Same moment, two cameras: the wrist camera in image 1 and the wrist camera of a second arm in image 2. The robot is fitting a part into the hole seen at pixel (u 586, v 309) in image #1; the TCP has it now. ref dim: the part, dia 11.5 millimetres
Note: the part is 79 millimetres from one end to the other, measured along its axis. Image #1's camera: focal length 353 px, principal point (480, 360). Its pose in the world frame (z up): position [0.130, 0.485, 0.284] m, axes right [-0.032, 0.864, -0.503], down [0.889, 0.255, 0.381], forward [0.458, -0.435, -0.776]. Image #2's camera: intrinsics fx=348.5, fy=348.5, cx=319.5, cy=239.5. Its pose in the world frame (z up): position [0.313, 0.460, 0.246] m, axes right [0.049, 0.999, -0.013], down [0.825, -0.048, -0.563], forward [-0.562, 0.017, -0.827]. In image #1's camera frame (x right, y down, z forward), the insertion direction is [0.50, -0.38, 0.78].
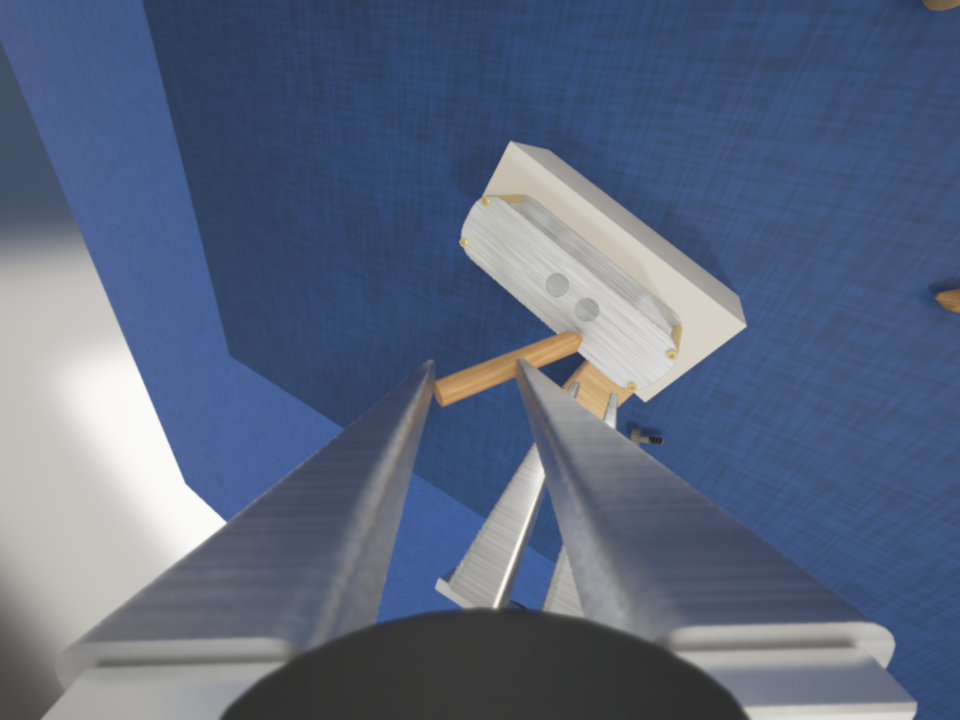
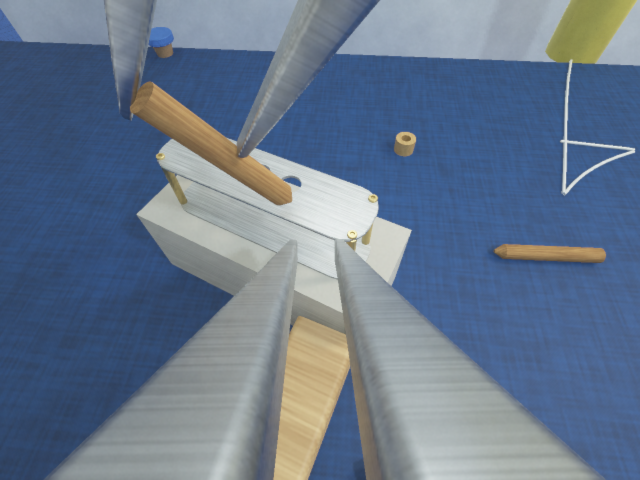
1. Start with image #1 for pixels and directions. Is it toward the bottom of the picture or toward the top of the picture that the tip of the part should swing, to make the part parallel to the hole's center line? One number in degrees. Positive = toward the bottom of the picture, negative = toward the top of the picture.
+8
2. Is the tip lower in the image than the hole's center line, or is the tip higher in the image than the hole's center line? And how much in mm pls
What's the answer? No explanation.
Lower, 14 mm
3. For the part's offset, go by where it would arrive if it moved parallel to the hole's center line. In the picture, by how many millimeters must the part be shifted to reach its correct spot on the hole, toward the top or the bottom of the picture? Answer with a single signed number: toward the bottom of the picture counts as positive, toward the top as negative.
-14 mm
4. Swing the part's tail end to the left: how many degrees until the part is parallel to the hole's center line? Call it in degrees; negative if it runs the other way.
-32
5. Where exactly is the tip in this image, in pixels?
(581, 337)
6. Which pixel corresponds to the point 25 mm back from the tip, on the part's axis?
(541, 353)
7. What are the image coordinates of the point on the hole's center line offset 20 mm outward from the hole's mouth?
(574, 321)
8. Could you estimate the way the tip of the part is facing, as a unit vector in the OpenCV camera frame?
[0.88, -0.33, 0.35]
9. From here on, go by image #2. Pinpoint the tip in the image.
(290, 200)
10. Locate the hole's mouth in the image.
(290, 183)
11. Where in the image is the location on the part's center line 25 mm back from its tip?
(256, 177)
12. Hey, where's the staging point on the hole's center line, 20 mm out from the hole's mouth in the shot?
(286, 154)
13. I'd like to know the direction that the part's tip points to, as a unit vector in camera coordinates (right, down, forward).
[0.52, 0.32, 0.79]
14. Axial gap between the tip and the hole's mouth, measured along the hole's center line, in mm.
3 mm
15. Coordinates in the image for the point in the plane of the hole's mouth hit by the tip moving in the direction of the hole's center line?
(290, 204)
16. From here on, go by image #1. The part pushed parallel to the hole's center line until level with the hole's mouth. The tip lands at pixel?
(582, 335)
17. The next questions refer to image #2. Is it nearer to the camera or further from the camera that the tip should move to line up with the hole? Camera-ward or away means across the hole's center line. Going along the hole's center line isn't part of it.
Further
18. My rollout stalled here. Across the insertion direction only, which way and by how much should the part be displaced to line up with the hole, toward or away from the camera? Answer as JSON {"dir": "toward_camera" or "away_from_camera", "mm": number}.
{"dir": "away_from_camera", "mm": 14}
